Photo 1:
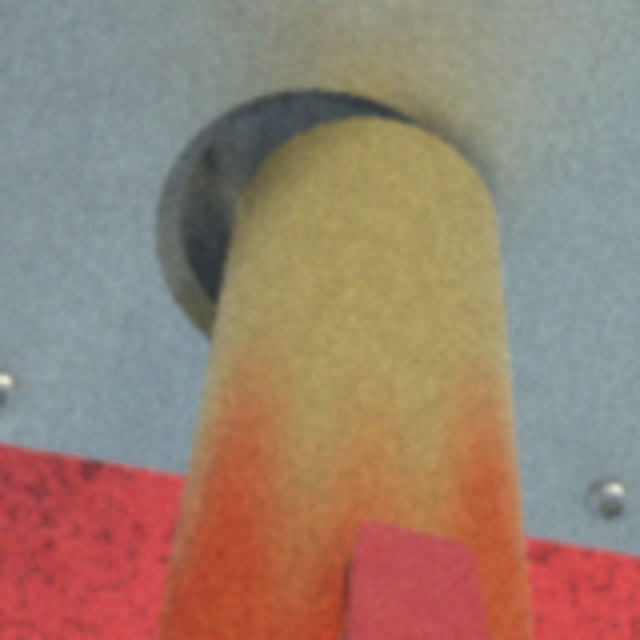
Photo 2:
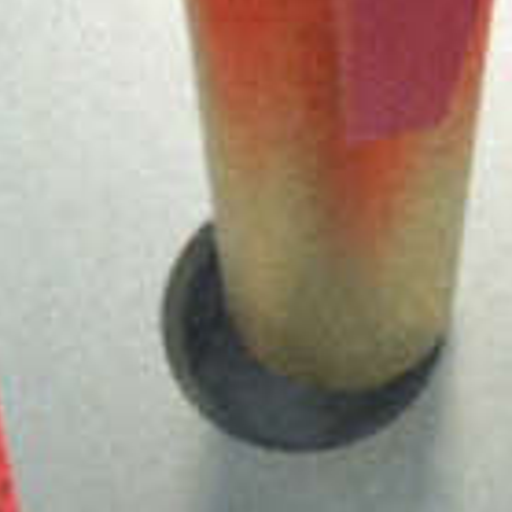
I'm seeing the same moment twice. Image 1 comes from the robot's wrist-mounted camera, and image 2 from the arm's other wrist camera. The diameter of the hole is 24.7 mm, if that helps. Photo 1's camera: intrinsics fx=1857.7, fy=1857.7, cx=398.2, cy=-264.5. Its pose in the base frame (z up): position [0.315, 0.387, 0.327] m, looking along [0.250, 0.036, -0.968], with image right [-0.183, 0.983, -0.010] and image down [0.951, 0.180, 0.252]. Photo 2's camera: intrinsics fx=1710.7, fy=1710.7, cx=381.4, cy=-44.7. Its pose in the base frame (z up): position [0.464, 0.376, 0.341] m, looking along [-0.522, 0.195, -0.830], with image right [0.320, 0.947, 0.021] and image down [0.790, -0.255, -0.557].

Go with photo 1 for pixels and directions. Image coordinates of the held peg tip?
[366, 239]
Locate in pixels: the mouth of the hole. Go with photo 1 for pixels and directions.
[314, 236]
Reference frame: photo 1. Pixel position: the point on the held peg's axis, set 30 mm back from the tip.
[355, 450]
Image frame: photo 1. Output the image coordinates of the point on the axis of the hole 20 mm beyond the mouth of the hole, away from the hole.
[301, 366]
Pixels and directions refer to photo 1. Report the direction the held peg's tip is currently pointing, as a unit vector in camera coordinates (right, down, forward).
[0.01, -0.25, 0.97]
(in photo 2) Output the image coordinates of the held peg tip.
[340, 277]
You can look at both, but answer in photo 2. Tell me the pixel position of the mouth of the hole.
[303, 312]
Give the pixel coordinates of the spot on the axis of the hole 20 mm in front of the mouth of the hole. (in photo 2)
[299, 227]
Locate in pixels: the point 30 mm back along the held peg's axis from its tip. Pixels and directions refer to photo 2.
[339, 136]
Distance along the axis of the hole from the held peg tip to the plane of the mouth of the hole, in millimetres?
1.9 mm
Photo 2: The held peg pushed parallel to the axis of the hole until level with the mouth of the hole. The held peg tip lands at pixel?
[340, 285]
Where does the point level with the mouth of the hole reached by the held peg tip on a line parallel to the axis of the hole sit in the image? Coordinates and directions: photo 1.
[366, 228]
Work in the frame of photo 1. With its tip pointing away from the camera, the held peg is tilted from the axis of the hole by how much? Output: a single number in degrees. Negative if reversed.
0.4
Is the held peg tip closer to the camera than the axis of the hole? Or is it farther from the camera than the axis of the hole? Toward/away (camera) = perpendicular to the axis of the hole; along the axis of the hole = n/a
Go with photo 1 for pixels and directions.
Closer
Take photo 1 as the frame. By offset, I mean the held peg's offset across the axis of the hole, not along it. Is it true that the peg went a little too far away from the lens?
No
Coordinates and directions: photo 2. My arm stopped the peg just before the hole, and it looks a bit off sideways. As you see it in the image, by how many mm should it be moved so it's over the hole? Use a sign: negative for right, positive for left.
+3.8 mm
